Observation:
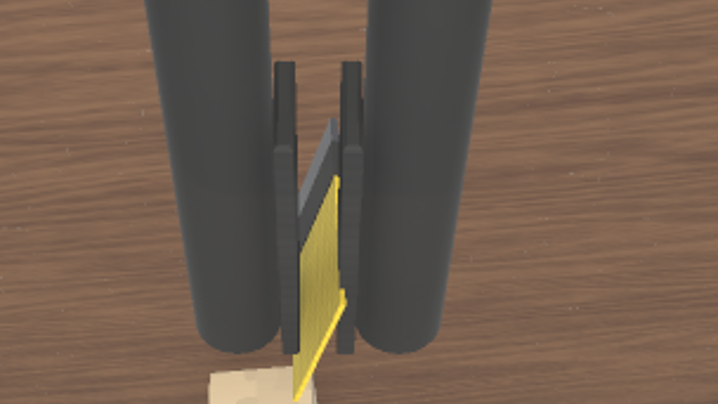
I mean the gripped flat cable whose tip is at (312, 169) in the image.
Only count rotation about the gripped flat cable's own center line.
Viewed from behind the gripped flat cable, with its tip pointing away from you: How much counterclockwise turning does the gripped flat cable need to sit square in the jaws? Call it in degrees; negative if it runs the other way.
18

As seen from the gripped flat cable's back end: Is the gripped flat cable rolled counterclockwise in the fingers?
no

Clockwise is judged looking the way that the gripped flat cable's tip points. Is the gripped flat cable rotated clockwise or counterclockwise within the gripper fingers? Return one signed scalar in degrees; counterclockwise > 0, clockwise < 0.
-18

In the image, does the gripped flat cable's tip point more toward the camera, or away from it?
away
